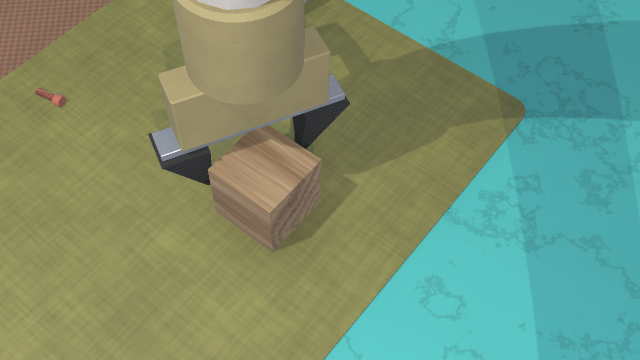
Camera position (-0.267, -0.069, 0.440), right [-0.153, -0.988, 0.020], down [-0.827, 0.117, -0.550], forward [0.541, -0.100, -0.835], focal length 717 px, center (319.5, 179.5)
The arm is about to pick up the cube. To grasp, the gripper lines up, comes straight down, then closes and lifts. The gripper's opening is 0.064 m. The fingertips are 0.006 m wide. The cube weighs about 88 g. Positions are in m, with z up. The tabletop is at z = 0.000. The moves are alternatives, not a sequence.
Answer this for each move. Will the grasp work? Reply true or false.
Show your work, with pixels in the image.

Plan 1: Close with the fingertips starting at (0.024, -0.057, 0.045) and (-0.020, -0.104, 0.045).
Open fingertips: (225, 146) and (302, 193)
Their height above the table: 0.045 m
Way in: clear.
The fingers overlap it by 0.007 m from their tips.
Width at the pads: 0.052 m
Once gripped, the pads press on it head-on.
Weight: about 88 g
Center of mass: (266, 186), 0.000 m horizontally from the middle of where it's gripped
The pads can hold that.
Answer: true

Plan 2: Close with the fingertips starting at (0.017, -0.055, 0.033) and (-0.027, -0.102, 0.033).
Open fingertips: (225, 165) and (300, 212)
Their height above the table: 0.033 m
Way in: clear.
The fingers overlap it by 0.019 m from their tips.
Width at the pads: 0.052 m
Once gripped, the pads press on it head-on.
Weight: about 88 g
Center of mass: (266, 186), 0.006 m horizontally from the middle of where it's gripped
The pads can hold that.
Answer: true

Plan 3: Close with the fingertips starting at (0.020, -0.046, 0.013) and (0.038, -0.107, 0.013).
Open fingertips: (213, 179) and (296, 150)
Their height above the table: 0.013 m
Way in: clear.
The fingers overlap it by 0.040 m from their tips.
They meet a corner or a slope.
That's too steep for friction to hold.
Answer: false

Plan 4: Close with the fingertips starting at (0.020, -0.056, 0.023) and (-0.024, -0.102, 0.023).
Open fingertips: (227, 170) and (301, 216)
Their height above the table: 0.023 m
Way in: clear.
The fingers overlap it by 0.029 m from their tips.
Width at the pads: 0.052 m
Once gripped, the pads press on it head-on.
Weight: about 88 g
Center of mass: (266, 186), 0.004 m horizontally from the middle of where it's gripped
The pads can hold that.
Answer: true

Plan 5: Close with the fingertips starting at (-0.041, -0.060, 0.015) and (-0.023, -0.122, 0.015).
Open fingertips: (241, 251) and (328, 218)
Their height above the table: 0.015 m
Way in: clear.
The fingers overlap it by 0.038 m from their tips.
They meet a corner or a slope.
That's too steep for friction to hold.
Answer: false

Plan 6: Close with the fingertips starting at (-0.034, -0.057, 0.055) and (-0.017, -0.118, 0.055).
Open fingertips: (230, 212) and (323, 178)
Their height above the table: 0.055 m
Way in: clear.
Between the pads: nothing. They close 0.002 m short of it.
Answer: false
